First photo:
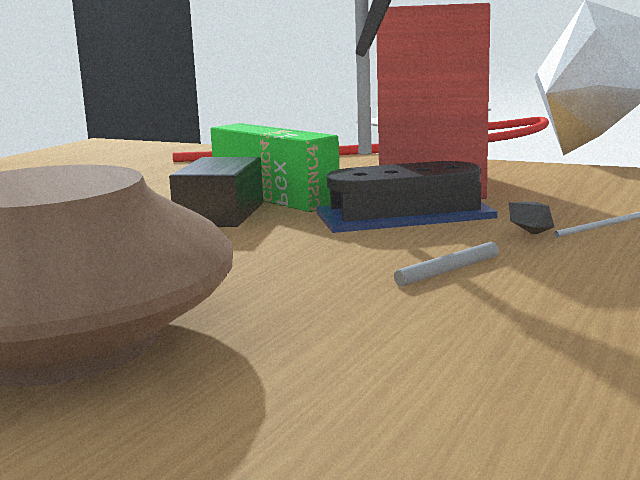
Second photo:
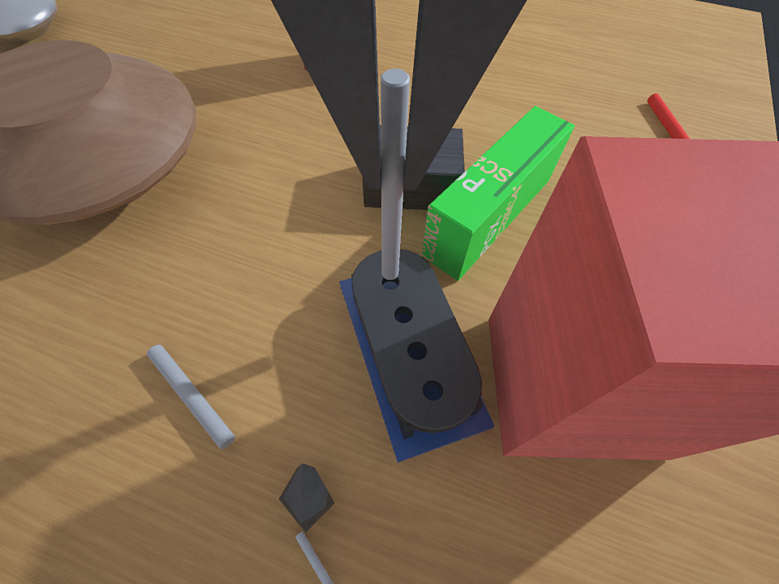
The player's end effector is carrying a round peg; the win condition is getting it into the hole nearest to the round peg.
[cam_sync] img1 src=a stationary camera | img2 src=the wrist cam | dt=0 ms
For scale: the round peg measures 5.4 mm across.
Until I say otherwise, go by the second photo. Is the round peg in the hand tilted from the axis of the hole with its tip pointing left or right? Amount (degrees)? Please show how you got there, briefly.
Tip at (390, 273)
50 mm back along its center line: (393, 151)
If it were straight, that would be at (393, 151)
The difference has a component of 0.0 px right
At about 4.55 px/mm, that's 0.0 / 4.55 = 0.0 mm
Its tail end leans asin(0.0 / 50) = 0° that way
So: 0 degrees
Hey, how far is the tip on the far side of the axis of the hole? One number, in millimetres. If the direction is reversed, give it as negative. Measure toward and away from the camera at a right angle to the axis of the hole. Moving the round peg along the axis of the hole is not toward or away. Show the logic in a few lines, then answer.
The second photo: tip at (390, 273), hole at (390, 281)
The first photo: tip at (365, 153), hole at (360, 174)
Let g be the gap along the axis, d the offset away from the second photo's camera, and s the offset to the right in the second photo
s ≈ -0.1 mm
In the second photo it looks 2.6 mm out along the axis: 0.52 g + 0.86 d = 2.6
In the first photo it looks 8.3 mm out along the axis: 0.98 g + 0.02 d + 0.2 s = 8.3
Solving: g = 8.5 mm, d = -2.1 mm
So: -2.1
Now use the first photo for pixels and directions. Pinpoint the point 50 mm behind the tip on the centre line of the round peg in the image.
(362, 27)
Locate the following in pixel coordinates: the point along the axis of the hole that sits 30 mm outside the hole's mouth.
(358, 101)
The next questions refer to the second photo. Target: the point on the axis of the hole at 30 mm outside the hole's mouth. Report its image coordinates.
(391, 226)
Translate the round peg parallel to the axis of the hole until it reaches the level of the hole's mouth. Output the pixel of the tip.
(389, 286)
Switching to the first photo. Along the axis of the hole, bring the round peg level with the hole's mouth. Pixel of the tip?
(365, 174)
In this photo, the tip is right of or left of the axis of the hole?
right
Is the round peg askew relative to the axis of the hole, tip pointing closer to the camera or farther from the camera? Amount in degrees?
0 degrees
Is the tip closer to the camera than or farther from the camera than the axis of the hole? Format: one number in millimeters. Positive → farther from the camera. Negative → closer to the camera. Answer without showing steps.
-0.3
